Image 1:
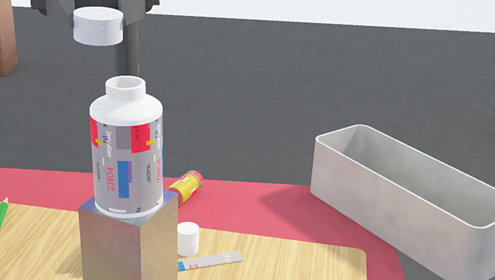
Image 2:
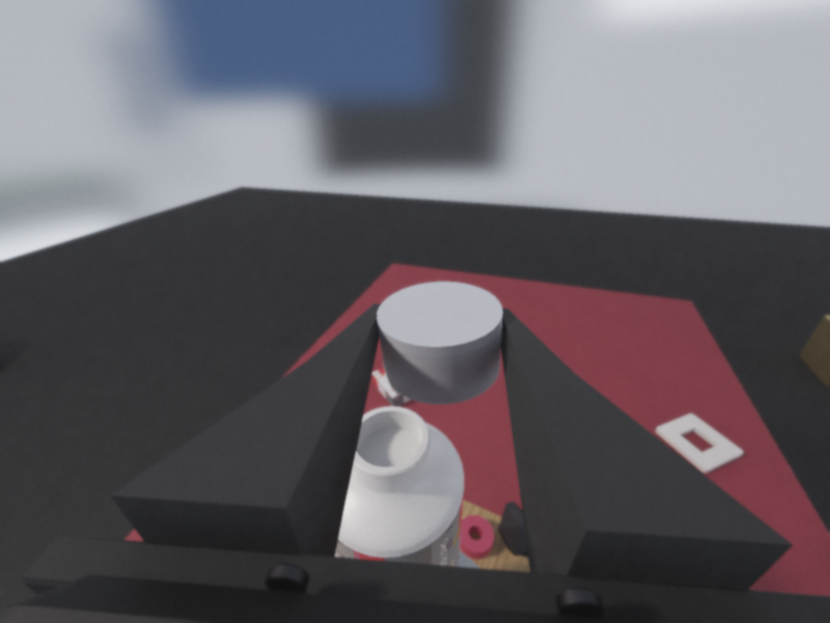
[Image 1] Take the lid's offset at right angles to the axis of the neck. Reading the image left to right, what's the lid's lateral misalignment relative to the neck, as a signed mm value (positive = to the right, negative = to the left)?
-19.5 mm

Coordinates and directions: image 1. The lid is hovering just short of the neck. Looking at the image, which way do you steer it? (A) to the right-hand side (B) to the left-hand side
A

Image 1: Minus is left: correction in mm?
19.5 mm

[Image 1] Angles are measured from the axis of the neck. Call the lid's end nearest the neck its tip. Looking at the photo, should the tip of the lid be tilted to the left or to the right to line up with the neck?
To the right.

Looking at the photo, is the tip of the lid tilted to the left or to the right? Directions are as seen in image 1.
To the left.
